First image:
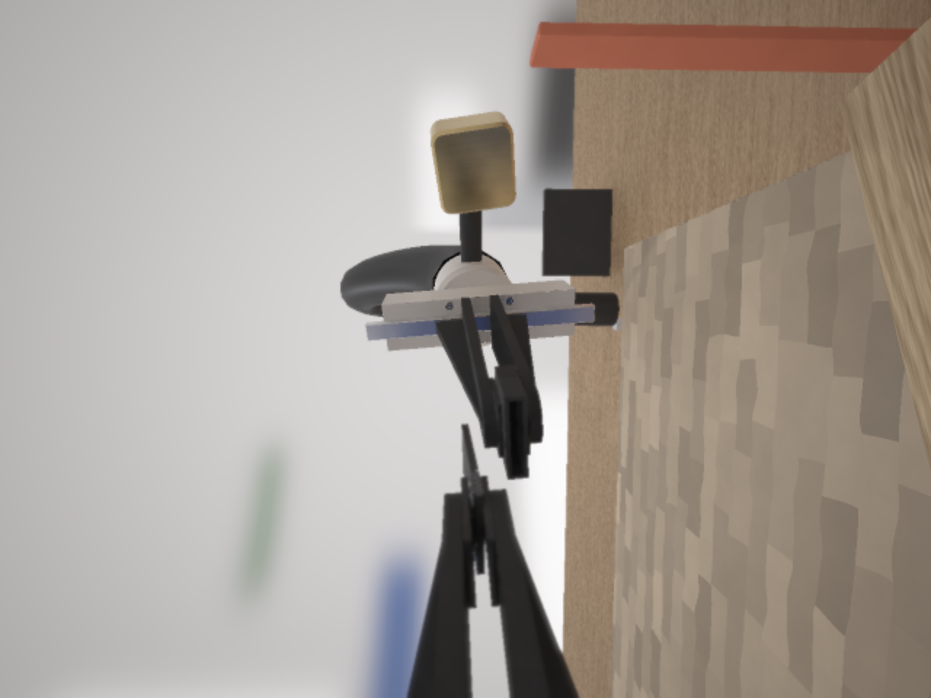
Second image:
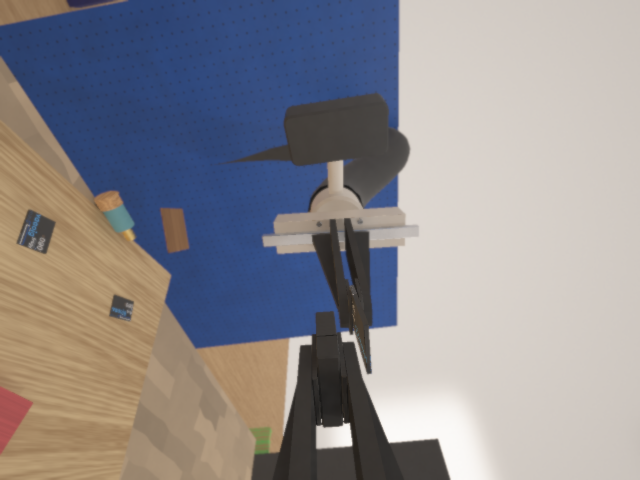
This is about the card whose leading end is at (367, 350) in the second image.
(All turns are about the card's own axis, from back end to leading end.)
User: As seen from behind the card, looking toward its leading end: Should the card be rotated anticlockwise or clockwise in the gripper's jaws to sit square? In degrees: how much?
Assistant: 3 degrees anticlockwise
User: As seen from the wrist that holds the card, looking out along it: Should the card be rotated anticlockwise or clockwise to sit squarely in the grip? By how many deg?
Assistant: 3 degrees anticlockwise
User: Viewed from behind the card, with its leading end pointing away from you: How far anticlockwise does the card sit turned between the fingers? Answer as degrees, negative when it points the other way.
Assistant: -3
